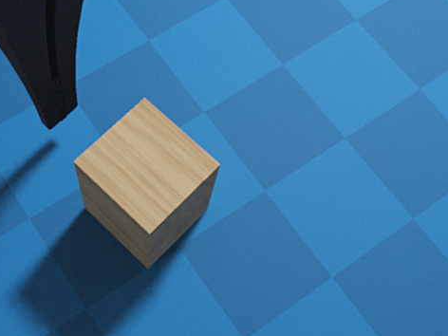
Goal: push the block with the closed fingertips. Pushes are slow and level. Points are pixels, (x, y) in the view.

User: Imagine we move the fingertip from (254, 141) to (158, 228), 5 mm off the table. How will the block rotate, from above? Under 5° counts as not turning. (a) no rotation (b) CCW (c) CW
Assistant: c
